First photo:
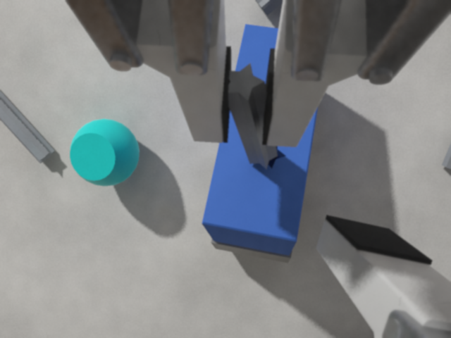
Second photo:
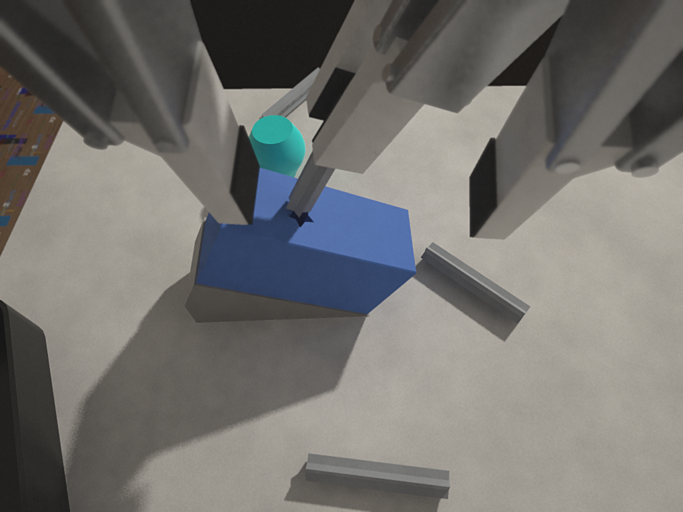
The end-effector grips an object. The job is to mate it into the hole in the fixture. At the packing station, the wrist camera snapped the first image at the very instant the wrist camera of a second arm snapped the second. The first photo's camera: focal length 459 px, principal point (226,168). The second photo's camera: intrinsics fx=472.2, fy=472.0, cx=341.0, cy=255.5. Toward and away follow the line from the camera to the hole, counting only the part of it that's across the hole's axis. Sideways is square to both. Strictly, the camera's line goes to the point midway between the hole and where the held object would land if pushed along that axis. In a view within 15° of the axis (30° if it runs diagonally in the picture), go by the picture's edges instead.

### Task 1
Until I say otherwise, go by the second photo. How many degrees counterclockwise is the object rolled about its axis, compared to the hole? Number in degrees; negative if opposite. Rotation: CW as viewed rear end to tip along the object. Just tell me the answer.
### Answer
8
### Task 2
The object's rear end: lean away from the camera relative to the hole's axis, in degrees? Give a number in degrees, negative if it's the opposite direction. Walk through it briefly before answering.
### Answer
Tip at (297,206)
20 mm back along its center line: (314,176)
If it were straight, that would be at (314,179)
The difference has a component of 2.6 px away from the camera
At about 1.67 px/mm, that's 2.6 / 1.67 = 1.6 mm
Its rear end leans asin(1.6 / 20) = 5° that way, so its tip points towards the camera
Answer: 5
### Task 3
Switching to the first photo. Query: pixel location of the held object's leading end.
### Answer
(262,155)
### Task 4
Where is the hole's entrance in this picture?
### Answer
(269,153)
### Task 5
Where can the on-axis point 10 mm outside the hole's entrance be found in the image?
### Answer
(269,144)
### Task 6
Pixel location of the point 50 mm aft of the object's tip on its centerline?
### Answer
(248,103)
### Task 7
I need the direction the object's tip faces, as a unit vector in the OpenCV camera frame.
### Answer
[0.16, 0.30, 0.94]
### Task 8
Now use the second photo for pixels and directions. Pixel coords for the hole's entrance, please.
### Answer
(300,215)
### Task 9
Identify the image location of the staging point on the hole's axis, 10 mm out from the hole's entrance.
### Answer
(309,202)
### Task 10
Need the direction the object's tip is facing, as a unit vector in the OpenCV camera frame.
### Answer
[-0.42, 0.56, 0.71]
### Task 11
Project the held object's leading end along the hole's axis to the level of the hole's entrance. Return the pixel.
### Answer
(295,209)
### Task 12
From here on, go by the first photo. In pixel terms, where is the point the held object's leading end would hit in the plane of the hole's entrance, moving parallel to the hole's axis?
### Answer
(262,157)
